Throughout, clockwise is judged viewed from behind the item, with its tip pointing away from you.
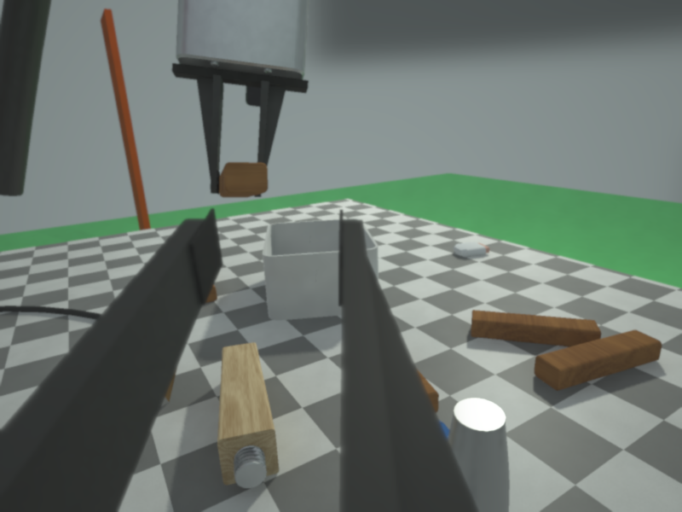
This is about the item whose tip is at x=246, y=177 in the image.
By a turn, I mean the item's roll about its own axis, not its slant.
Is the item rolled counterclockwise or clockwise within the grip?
Clockwise
